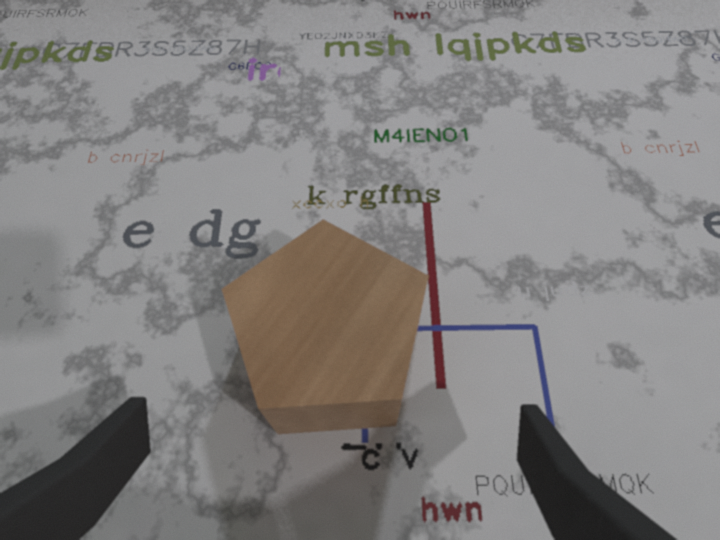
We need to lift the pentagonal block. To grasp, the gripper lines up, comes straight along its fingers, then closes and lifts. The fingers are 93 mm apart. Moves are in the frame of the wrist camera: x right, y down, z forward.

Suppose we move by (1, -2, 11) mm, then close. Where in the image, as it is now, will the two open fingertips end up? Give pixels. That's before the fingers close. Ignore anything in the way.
(169, 408) and (511, 415)

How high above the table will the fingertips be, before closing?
18 mm

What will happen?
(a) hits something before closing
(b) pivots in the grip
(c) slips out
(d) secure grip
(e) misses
d

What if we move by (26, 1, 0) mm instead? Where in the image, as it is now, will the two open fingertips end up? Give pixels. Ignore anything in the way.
(252, 429) and (623, 437)

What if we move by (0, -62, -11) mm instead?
(130, 174) and (532, 177)

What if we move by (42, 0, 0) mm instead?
(315, 425) and (687, 433)

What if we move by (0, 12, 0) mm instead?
(148, 472) and (518, 481)
